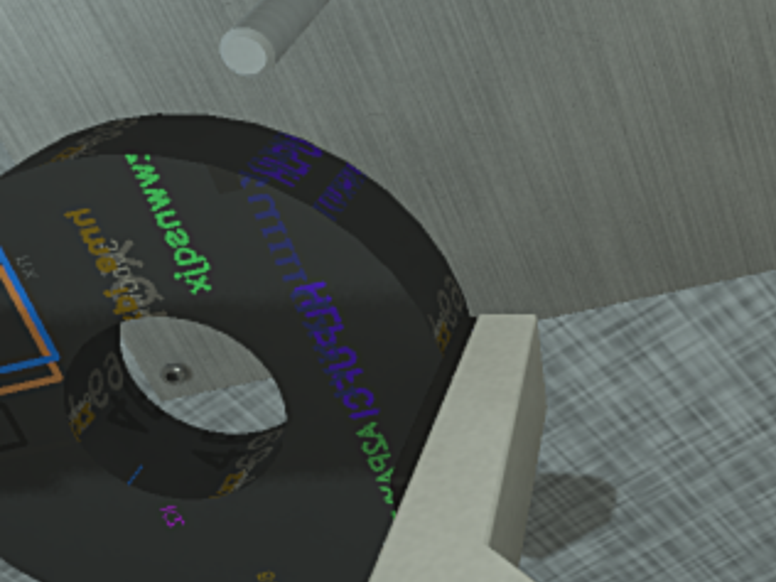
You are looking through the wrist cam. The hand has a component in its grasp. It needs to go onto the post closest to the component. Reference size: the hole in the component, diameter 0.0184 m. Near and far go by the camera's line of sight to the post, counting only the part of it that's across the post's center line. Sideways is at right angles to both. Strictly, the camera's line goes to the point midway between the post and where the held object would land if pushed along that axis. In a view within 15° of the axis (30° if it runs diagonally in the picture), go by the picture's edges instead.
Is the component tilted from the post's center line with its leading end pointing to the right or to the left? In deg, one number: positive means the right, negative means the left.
4
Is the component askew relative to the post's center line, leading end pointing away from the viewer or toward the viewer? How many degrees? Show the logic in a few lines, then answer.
If it were straight, the component would be seen about 42° from end-on
It's seen about 37° from end-on
Its tail end leans 42 - 37 = 5° toward the viewer, so its leading end points away from the viewer
So: away, 5 deg
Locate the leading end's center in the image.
[222, 350]
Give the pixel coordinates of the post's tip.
[245, 55]
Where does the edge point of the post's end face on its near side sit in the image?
[255, 41]
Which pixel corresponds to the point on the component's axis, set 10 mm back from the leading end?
[176, 410]
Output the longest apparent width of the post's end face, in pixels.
44 px
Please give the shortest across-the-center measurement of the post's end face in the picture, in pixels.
35 px
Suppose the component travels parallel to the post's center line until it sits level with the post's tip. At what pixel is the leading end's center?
[363, 120]
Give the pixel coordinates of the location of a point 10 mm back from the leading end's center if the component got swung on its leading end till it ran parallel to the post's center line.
[179, 420]
